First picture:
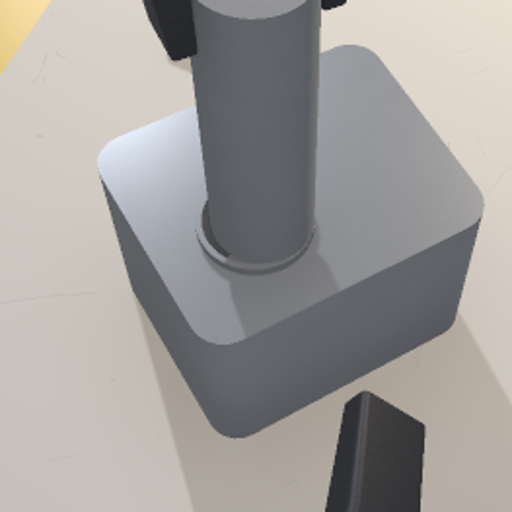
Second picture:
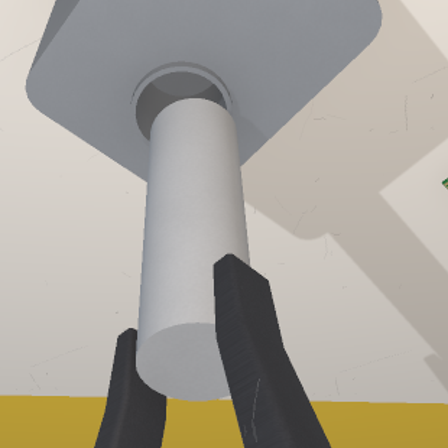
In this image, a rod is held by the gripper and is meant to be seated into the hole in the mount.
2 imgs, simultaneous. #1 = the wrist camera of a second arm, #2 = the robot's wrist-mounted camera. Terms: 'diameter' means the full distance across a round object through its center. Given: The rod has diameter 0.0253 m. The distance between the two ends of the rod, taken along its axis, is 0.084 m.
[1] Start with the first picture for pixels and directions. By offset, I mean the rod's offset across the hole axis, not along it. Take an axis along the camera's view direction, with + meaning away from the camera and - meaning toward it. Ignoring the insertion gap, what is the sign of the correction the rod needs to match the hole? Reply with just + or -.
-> +
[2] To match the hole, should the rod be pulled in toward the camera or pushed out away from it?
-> Pushed out
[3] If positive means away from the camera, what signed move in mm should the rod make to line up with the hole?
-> +4.8 mm
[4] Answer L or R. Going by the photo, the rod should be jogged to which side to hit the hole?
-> L
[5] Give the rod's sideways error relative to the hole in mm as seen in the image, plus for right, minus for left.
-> +1.9 mm
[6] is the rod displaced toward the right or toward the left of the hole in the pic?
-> toward the right
